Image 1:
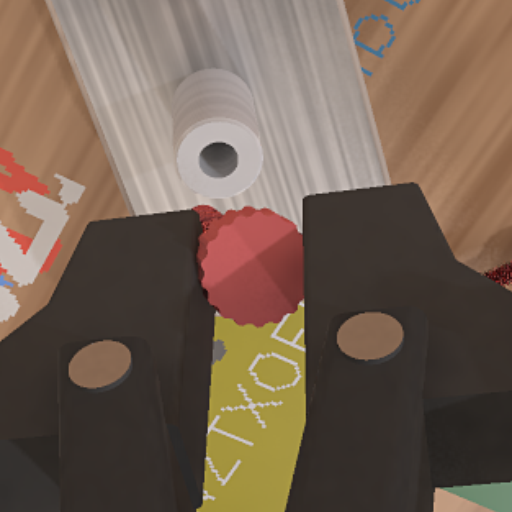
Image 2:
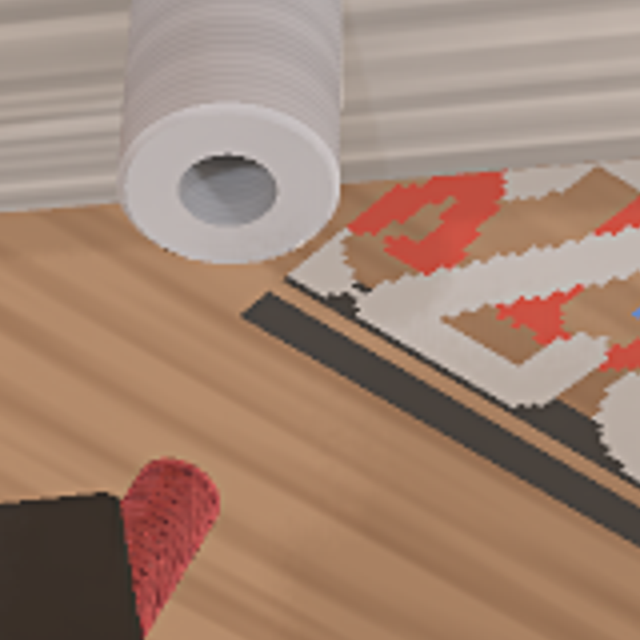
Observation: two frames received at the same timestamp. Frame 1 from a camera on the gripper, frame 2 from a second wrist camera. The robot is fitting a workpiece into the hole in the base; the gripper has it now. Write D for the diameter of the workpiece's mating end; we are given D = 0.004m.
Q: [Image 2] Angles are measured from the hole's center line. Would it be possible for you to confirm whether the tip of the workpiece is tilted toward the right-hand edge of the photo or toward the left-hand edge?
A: It is tilted toward the right-hand edge.
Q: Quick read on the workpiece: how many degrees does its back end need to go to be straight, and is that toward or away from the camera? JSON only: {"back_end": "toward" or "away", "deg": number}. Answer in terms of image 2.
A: {"back_end": "away", "deg": 12}
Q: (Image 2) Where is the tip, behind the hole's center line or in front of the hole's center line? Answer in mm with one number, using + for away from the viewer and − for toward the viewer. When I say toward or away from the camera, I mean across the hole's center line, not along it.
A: 2.3
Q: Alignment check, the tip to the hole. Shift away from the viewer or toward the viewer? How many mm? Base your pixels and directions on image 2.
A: toward, 2.3 mm
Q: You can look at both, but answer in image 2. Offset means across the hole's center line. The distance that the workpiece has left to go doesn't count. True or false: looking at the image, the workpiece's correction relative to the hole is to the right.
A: True
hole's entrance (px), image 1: [218, 160]
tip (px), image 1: [202, 223]
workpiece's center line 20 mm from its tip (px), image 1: [245, 259]
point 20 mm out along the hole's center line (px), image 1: [227, 245]
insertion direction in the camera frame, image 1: [-0.07, -0.49, 0.87]
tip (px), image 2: [179, 493]
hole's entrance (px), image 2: [227, 191]
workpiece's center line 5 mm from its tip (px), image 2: [139, 557]
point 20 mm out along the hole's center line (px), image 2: [214, 506]
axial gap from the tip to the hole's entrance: 17.3 mm
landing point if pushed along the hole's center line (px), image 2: [193, 225]
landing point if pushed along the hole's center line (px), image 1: [197, 151]
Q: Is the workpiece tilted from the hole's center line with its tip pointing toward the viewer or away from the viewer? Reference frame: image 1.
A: away
